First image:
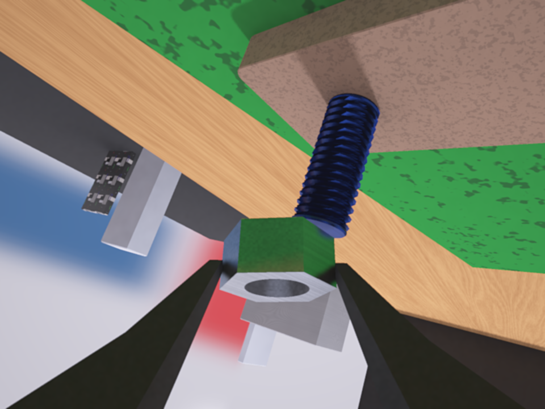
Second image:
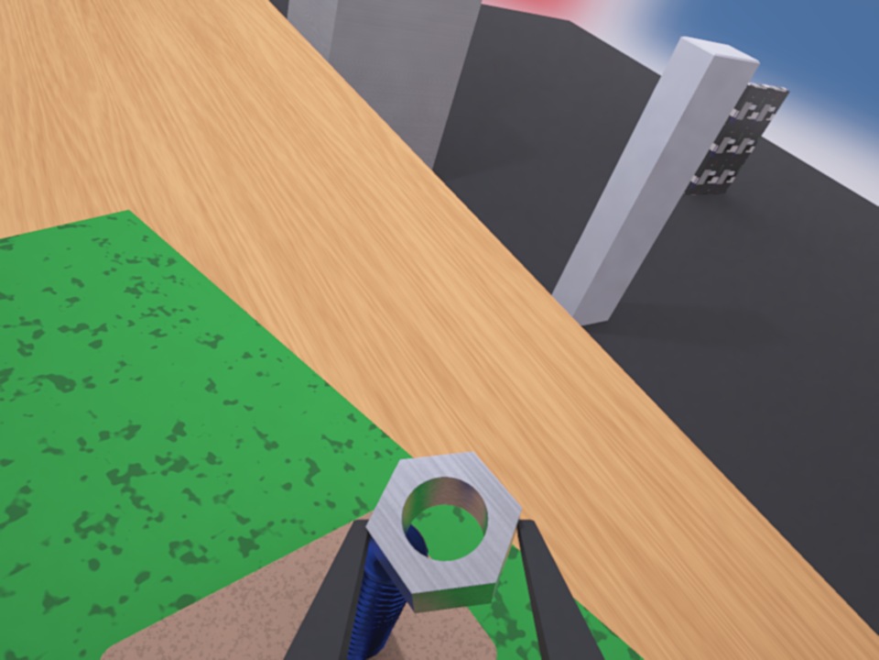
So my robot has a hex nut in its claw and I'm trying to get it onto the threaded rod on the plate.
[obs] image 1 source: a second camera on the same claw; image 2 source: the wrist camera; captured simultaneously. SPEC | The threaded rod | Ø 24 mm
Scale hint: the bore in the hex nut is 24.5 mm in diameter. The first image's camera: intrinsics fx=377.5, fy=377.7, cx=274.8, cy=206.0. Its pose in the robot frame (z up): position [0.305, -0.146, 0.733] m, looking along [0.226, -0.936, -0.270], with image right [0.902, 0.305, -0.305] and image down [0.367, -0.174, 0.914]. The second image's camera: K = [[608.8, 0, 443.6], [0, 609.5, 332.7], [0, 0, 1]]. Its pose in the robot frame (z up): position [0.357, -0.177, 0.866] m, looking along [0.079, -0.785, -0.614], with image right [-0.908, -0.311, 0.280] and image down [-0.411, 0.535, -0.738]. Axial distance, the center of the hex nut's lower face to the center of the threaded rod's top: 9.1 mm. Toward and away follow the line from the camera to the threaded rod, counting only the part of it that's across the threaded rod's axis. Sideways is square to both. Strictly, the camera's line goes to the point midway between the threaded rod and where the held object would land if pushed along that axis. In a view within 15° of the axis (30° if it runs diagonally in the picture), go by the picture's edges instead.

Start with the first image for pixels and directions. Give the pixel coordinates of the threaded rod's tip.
(318, 228)

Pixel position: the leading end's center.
(278, 238)

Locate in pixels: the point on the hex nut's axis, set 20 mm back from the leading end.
(276, 287)

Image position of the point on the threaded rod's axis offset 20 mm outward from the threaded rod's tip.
(304, 276)

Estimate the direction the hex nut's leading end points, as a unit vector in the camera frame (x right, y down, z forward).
[0.03, -0.88, 0.47]

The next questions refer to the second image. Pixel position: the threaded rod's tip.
(393, 547)

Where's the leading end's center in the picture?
(444, 542)

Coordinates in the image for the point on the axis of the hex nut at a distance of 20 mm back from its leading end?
(444, 517)

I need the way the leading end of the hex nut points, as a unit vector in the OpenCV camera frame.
[0.00, 0.62, 0.78]

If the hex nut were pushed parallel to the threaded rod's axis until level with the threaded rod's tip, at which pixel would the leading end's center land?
(436, 557)

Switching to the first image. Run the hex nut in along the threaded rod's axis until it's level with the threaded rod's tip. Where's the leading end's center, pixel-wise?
(284, 217)

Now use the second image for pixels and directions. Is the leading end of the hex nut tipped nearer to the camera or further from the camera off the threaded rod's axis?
further

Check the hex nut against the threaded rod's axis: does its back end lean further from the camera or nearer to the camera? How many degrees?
nearer, 17°

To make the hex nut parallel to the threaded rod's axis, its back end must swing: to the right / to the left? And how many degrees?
right, 10°
